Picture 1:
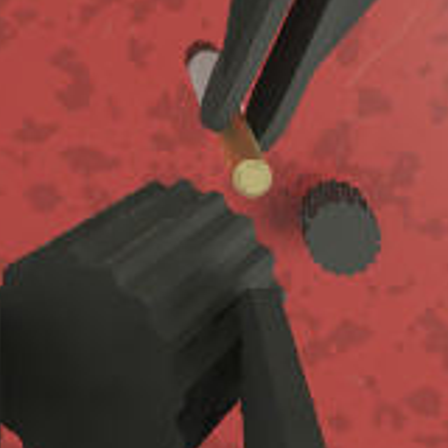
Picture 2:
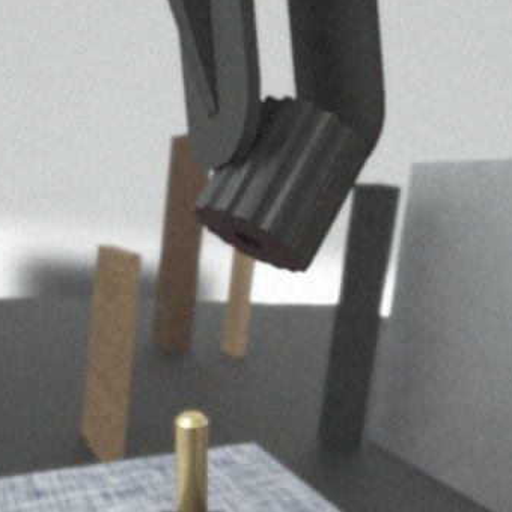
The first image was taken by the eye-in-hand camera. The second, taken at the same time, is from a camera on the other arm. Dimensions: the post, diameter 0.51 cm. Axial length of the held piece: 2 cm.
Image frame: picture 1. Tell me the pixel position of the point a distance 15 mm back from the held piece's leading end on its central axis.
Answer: (109, 349)
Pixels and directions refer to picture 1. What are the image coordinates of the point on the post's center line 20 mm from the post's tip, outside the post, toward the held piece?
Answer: (280, 245)
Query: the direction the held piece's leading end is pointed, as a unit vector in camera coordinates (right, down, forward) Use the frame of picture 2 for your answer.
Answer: [-0.49, 0.86, -0.13]
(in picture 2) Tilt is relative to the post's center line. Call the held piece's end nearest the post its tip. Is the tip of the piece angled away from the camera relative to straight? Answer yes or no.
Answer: no
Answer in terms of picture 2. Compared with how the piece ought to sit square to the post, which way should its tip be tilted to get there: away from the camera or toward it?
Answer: Away from the camera
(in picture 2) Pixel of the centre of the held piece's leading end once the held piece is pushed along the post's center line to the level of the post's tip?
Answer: (246, 403)
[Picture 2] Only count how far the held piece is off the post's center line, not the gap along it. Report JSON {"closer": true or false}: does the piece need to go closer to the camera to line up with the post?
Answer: {"closer": true}
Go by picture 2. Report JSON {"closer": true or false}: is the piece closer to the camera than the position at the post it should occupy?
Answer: {"closer": false}
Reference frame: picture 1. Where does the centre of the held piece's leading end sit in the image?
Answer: (189, 282)
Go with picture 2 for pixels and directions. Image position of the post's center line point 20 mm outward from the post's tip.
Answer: (191, 290)
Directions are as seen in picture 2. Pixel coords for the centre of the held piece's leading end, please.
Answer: (248, 241)
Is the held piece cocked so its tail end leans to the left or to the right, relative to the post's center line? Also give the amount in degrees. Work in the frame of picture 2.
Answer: 28 deg right
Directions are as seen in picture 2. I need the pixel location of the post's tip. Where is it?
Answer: (191, 415)
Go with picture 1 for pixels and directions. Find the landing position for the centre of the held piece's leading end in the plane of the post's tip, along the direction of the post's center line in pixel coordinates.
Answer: (172, 185)
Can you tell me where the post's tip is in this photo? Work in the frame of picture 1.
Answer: (253, 180)
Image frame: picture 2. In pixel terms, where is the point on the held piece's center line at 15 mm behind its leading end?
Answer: (291, 163)
